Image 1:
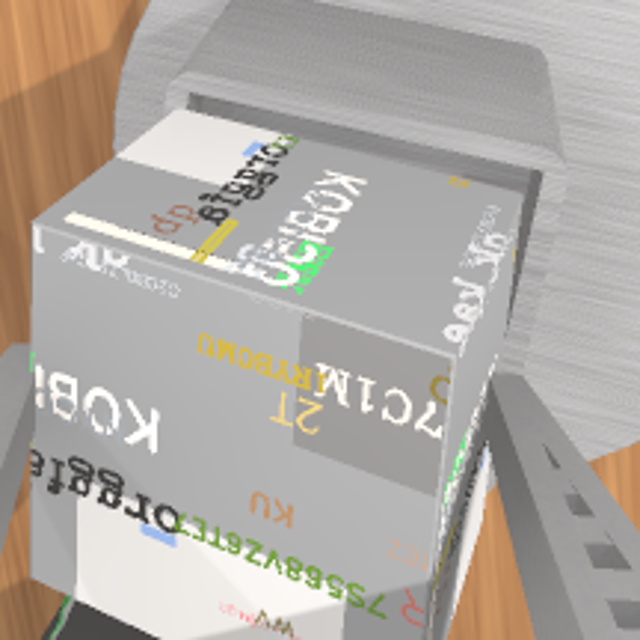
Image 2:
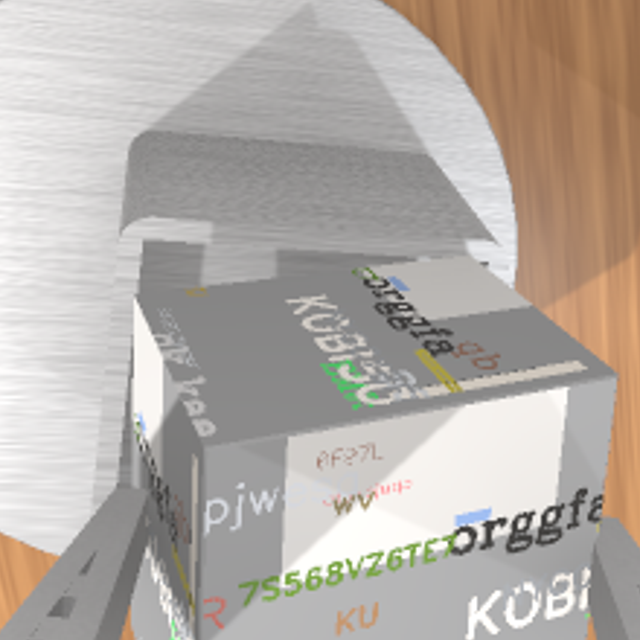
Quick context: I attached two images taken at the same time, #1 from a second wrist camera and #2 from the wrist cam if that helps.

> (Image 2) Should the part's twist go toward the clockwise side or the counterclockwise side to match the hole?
clockwise

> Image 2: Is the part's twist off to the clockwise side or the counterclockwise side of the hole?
counterclockwise

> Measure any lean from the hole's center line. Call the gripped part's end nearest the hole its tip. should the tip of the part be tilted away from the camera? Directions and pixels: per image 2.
yes

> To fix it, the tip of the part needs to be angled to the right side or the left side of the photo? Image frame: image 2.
It needs to be angled to the right side.

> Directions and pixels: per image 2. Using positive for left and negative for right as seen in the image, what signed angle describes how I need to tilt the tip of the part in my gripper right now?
-12°

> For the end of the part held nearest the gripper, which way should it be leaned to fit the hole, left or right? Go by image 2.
left
